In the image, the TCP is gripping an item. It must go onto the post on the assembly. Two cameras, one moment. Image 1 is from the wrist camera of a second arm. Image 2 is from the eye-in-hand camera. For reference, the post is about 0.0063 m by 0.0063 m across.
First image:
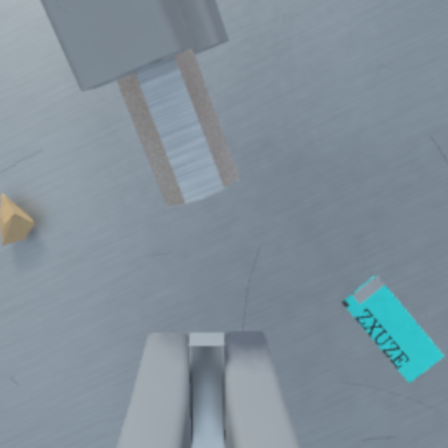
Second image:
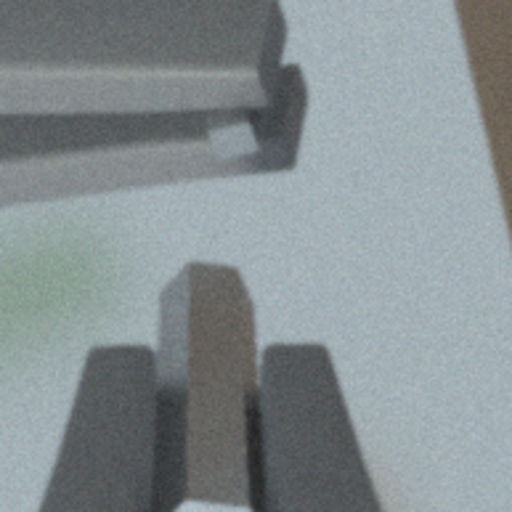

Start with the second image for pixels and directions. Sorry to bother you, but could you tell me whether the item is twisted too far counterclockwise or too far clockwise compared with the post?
Counterclockwise
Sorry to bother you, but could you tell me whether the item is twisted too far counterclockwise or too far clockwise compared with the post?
Counterclockwise
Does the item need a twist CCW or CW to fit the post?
It needs a 4° twist CW.
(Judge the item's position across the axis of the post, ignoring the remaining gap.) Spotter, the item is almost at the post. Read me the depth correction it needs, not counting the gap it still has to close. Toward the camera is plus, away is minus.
+1 mm
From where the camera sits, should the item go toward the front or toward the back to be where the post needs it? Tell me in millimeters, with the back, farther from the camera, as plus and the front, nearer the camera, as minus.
-1 mm
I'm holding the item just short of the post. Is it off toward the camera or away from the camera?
It's off away from the camera.
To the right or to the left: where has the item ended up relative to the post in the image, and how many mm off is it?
To the left, 5 mm
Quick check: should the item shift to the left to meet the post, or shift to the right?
It should shift to the right.
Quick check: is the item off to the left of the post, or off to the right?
It's off to the left.
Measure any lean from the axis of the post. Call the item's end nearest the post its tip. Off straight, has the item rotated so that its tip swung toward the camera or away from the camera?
Away from the camera
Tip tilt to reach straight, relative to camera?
20° toward the camera.
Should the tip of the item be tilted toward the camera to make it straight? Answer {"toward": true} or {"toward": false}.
{"toward": true}
